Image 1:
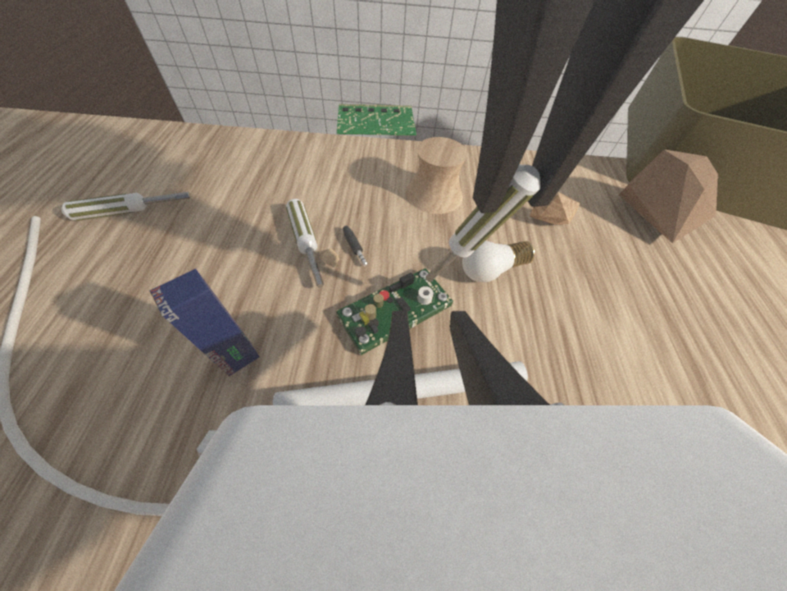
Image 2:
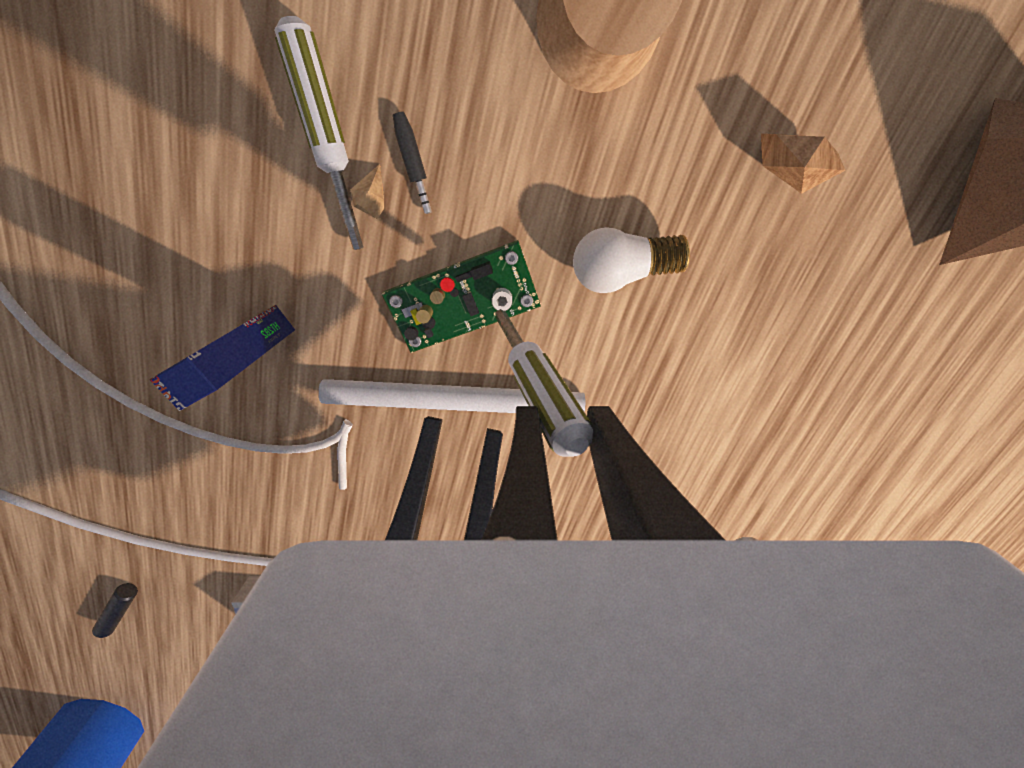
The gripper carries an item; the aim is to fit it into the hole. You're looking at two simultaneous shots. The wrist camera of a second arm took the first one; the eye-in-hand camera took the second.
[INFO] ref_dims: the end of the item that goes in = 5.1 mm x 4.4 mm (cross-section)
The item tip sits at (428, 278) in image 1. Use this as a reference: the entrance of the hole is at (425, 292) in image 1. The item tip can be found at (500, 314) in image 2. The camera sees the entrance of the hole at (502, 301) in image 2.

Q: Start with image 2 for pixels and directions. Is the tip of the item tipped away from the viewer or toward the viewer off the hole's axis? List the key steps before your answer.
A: Tip at (500, 314)
50 mm back along its center line: (537, 378)
If it were straight, that would be at (498, 357)
The difference has a component of 22.5 px away from the viewer
At about 2.68 px/mm, that's 22.5 / 2.68 = 8.4 mm
Its back end leans asin(8.4 / 50) = 10° that way, so its tip points toward the viewer
So: toward
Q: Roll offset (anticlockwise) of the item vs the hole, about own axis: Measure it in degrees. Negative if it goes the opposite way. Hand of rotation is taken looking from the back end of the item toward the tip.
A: -20
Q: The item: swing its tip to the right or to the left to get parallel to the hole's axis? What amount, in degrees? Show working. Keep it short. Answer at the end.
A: Tip at (500, 314)
50 mm back along its center line: (537, 378)
If it were straight, that would be at (498, 357)
The difference has a component of 40.9 px to the right
At about 2.92 px/mm, that's 40.9 / 2.92 = 14.0 mm
Its back end leans asin(14.0 / 50) = 16° that way, so its tip points to the left
So: 16° right
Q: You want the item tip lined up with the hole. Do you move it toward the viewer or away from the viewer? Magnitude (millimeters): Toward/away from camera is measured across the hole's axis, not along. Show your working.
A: Image 2: tip at (500, 314), hole at (502, 301)
Image 1: tip at (428, 278), hole at (425, 292)
Let g be the gap along the axis, d the offset away from image 2's camera, and s the offset to the right in image 2
s ≈ -0.7 mm
In image 2 it looks 5.4 mm out along the axis: 0.26 g + 0.97 d + 0.01 s = 5.4
In image 1 it looks 8.4 mm out along the axis: 0.58 g - 0.75 d + 0.32 s = 8.4
Solving: g = 16.4 mm, d = 1.2 mm
So: 1.2 mm toward
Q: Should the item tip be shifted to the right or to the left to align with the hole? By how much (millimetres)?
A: 0.7 mm right
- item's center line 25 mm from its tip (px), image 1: (449, 257)
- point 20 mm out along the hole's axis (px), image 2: (501, 313)
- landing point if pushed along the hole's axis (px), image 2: (500, 303)
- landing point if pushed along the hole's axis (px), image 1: (425, 294)
